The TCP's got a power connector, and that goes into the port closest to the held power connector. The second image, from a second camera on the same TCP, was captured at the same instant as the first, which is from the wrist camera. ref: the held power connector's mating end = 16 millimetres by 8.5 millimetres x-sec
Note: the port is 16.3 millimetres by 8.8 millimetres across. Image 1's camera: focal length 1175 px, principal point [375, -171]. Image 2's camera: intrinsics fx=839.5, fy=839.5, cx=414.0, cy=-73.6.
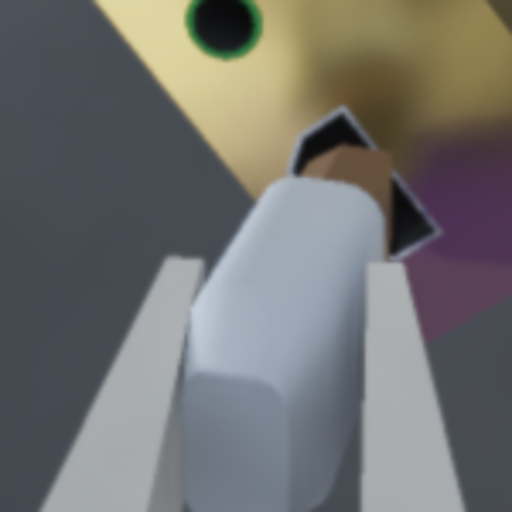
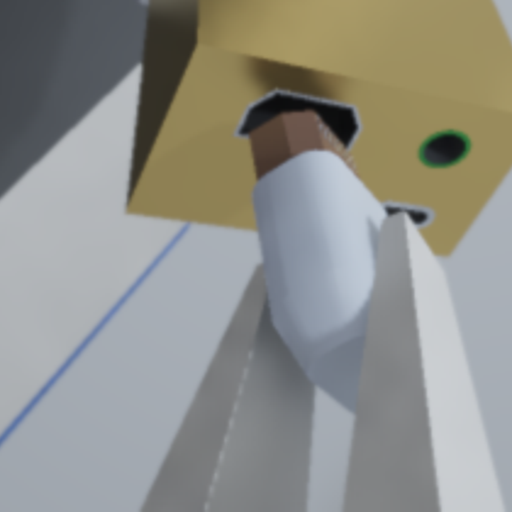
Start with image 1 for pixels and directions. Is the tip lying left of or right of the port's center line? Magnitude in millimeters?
0.0 mm
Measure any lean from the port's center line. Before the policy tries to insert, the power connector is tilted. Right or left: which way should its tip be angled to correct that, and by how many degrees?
Left, 6 degrees
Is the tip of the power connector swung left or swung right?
It's swung right.
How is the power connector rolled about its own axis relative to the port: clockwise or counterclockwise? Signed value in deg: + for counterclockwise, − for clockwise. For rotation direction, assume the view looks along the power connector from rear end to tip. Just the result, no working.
-38
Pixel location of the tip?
[349, 217]
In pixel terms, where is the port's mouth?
[356, 192]
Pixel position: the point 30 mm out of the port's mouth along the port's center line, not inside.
[302, 386]
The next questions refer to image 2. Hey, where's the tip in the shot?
[306, 149]
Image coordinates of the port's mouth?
[303, 122]
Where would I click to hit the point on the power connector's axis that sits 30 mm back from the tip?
[357, 348]
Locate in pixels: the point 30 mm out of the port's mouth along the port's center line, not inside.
[325, 318]
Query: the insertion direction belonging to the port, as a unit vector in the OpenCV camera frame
[-0.19, -0.54, 0.82]
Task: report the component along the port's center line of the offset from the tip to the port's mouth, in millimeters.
5.0 mm
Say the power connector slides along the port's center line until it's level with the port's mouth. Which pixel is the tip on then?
[303, 122]
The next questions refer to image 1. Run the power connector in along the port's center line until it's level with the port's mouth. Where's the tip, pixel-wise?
[356, 192]
